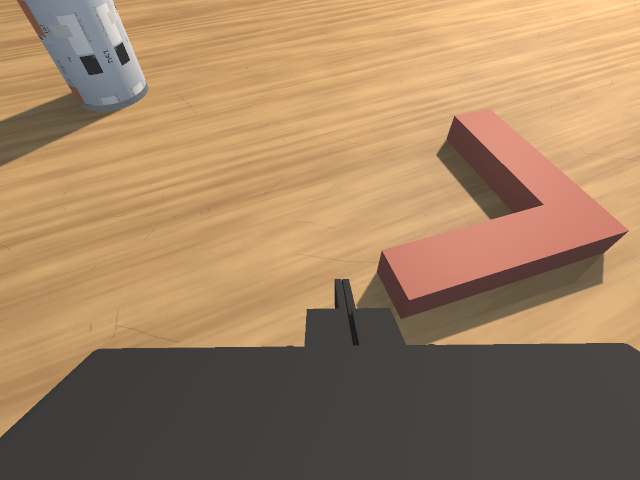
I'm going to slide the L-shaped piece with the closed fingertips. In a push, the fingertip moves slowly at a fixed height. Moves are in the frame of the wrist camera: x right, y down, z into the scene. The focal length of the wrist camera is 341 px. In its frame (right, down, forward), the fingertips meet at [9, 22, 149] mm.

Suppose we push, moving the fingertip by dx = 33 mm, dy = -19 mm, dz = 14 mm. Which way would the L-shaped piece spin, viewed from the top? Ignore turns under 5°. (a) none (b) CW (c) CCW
a
